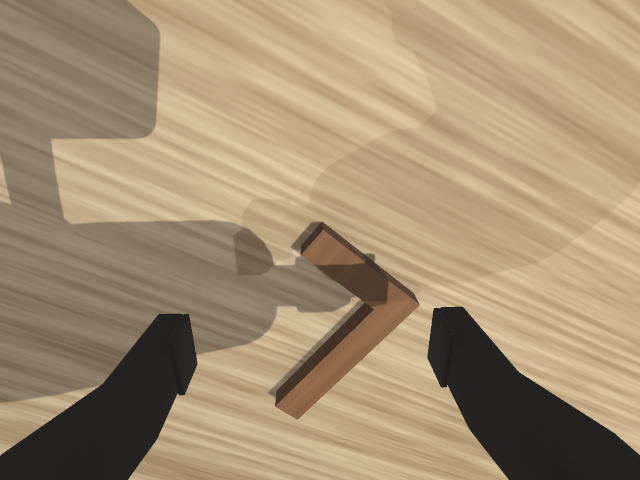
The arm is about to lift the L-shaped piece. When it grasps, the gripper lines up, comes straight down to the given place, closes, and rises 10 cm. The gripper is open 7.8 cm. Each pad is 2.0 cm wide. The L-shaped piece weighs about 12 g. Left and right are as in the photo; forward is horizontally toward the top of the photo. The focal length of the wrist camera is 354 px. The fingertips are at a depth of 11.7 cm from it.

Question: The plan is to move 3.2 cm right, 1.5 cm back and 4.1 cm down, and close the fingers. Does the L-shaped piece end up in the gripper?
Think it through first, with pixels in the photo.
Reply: Open fingertips: [297, 308] and [467, 304]
Their height above the table: 0.8 cm
Way in: clear.
The fingers overlap it by 0.3 cm from their tips.
Width at the pads: 3.1 cm
Once gripped, the pads press on it about 20° from head-on.
Weight: about 12 g
Center of mass: [344, 325], 2.2 cm horizontally from the middle of where it's gripped
The pads can hold that.
Answer: Yes

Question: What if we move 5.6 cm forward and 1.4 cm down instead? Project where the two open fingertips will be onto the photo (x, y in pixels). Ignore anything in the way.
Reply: [183, 158] and [435, 155]

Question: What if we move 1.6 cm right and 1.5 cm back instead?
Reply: [246, 374] and [470, 367]

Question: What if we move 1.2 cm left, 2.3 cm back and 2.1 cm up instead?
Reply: [141, 450] and [403, 441]

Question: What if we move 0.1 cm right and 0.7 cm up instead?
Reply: [191, 353] and [440, 346]
